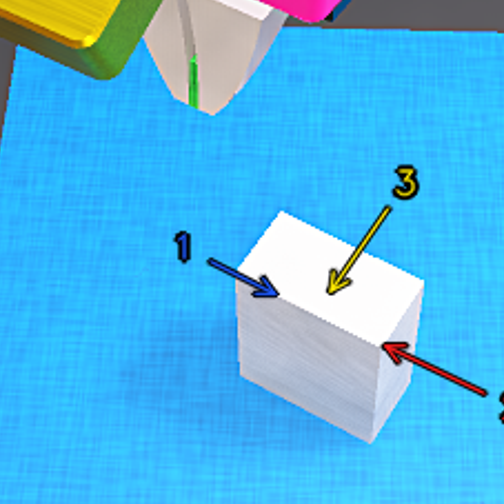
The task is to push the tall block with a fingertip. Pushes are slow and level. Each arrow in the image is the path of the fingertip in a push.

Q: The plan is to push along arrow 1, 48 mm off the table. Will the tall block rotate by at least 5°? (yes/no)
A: no
